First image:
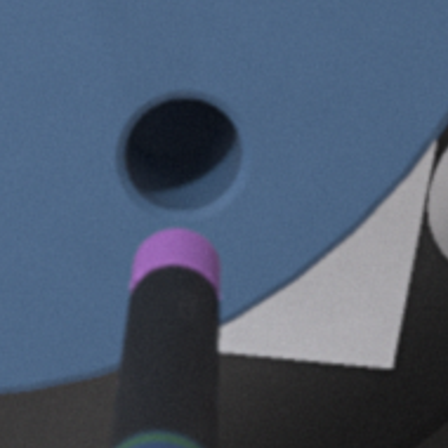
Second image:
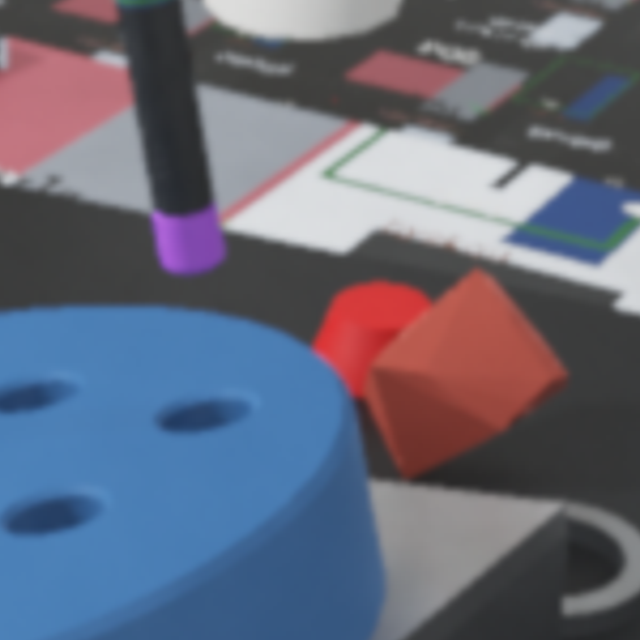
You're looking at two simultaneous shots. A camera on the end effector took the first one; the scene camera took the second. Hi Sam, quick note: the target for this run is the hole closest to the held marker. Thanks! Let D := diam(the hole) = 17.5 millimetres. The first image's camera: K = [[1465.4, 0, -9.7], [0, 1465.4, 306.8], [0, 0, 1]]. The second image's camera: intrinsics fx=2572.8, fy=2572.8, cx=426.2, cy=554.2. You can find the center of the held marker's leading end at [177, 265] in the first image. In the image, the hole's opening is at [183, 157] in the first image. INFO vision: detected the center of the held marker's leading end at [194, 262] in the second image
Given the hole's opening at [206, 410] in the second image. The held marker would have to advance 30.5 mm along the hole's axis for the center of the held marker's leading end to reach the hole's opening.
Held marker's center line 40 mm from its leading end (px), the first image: [164, 425]
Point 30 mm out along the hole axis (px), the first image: [200, 216]
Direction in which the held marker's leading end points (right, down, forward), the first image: [0.15, -0.45, 0.88]
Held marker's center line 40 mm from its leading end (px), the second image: [157, 51]
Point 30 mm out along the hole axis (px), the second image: [173, 258]
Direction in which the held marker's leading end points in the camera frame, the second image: [0.11, 0.83, 0.55]
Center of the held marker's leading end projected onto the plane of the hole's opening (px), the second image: [227, 418]
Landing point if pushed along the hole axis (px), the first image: [163, 199]

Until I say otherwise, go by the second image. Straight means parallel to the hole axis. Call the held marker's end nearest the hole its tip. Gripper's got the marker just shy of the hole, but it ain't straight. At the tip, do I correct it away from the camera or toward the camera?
Toward

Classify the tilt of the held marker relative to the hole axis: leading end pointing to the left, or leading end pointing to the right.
Left

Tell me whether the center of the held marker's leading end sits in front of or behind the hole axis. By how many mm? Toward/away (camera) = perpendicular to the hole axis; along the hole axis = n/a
In front, 6 mm

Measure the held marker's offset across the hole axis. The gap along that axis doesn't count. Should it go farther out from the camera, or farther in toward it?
Farther out from the camera, 6 mm.

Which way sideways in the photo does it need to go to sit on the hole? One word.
left

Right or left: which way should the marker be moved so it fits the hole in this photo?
left

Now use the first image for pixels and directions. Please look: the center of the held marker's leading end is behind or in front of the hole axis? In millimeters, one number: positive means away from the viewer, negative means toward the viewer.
6

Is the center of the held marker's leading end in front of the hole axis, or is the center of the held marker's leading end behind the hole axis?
Behind
